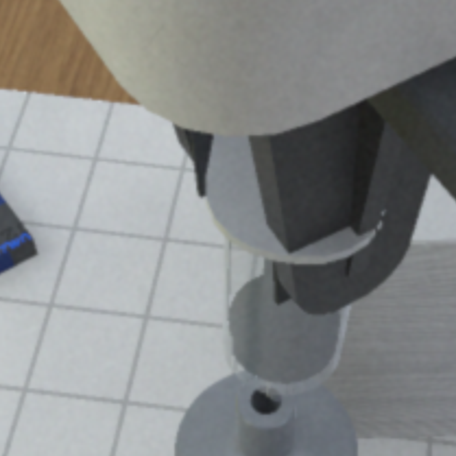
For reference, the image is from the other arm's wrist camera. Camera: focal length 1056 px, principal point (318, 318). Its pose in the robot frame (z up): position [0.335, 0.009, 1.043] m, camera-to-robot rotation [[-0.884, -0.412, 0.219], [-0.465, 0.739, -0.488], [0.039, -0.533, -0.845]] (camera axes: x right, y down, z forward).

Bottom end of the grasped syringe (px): (276, 392)
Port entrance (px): (266, 400)
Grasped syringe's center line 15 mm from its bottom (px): (281, 352)
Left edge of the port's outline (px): (250, 400)
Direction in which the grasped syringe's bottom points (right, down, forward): [-0.08, 0.54, 0.84]
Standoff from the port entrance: 4.1 mm
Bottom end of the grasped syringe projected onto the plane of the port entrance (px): (276, 402)
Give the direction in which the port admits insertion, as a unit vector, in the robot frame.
[0.00, 0.00, -1.00]
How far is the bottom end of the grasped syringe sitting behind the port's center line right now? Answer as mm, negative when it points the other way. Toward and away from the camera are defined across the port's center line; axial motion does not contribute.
-0.4
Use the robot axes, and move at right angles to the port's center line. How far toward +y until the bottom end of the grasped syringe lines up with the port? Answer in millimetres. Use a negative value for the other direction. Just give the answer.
+0.6
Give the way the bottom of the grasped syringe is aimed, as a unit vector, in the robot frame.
[0.04, 0.03, -1.00]
